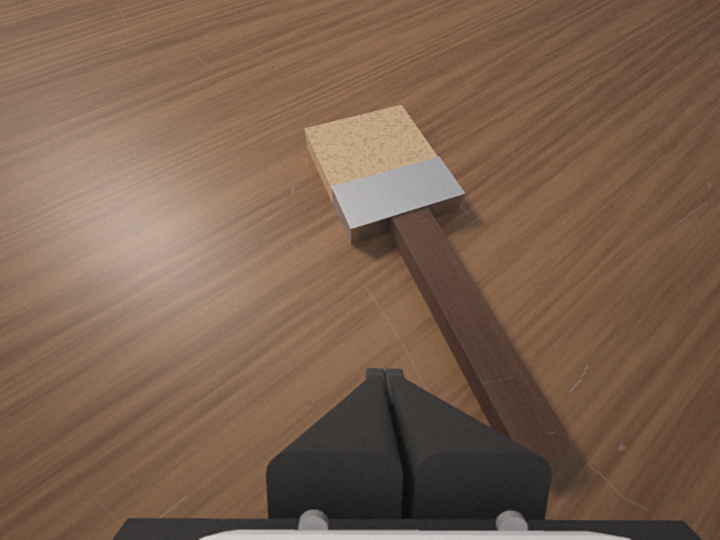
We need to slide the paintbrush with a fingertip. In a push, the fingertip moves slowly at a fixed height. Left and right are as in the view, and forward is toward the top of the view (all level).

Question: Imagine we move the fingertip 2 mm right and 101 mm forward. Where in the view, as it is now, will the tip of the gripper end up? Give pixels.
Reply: [381, 175]

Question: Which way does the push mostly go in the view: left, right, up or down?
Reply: up

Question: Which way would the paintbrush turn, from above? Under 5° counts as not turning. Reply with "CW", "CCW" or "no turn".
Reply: CW
